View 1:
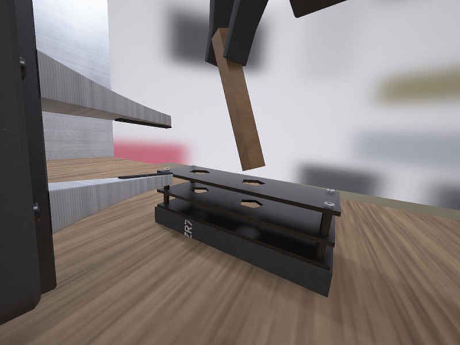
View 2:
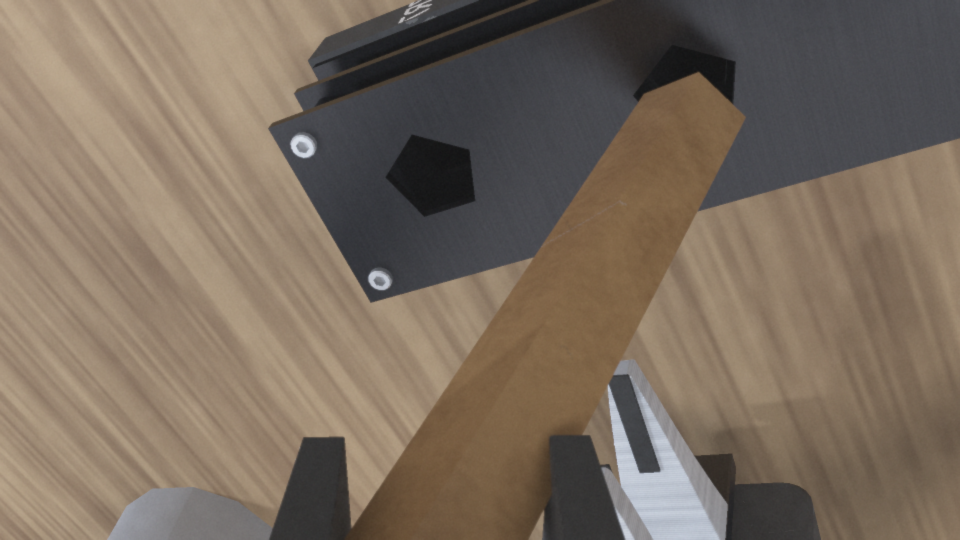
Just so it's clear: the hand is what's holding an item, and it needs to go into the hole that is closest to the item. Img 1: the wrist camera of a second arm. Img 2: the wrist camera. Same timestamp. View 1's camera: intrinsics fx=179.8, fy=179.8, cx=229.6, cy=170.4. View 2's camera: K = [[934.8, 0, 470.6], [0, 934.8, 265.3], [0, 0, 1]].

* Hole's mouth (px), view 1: (253, 182)
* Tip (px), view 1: (254, 168)
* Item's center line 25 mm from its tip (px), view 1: (246, 135)
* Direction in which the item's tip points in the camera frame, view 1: [0.23, 0.97, 0.00]
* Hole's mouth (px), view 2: (688, 93)
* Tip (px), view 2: (691, 119)
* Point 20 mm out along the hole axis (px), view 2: (693, 144)
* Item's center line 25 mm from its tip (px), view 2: (642, 203)
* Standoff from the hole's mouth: 10.6 mm
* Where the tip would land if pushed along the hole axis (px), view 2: (689, 93)
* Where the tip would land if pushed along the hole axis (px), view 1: (253, 182)

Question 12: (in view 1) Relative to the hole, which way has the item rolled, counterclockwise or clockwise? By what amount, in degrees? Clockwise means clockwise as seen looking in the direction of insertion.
Clockwise, 24°

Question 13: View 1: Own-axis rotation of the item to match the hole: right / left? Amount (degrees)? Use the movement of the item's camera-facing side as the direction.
Right, 24°

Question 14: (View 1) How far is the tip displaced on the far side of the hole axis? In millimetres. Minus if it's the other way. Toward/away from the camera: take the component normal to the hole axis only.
-0.2

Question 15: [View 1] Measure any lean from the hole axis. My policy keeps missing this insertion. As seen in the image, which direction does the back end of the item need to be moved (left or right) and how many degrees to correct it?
Right, 19 degrees

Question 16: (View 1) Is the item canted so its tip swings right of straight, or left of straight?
Right

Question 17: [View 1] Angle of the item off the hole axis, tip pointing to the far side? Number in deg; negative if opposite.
-8

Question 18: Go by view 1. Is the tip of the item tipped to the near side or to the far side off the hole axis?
Near side
